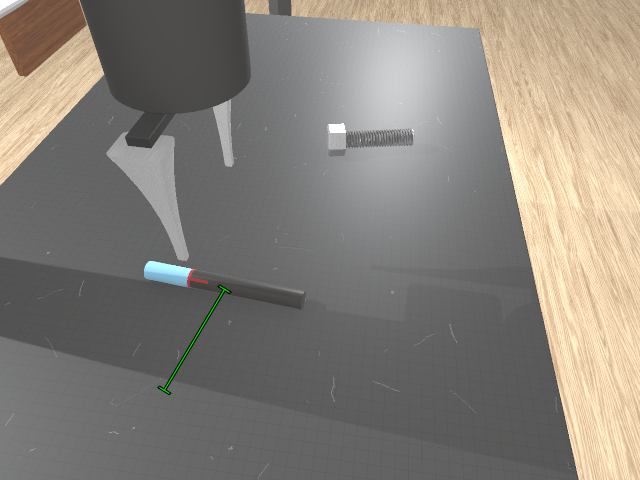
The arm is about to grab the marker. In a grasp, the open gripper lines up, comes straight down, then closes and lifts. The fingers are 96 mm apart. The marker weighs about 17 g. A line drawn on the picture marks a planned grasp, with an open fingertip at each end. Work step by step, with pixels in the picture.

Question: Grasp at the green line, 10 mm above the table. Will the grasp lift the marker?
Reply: Open fingertips: (164, 390) and (224, 289)
Way in: a finger hits the marker at (223, 281).
Answer: No
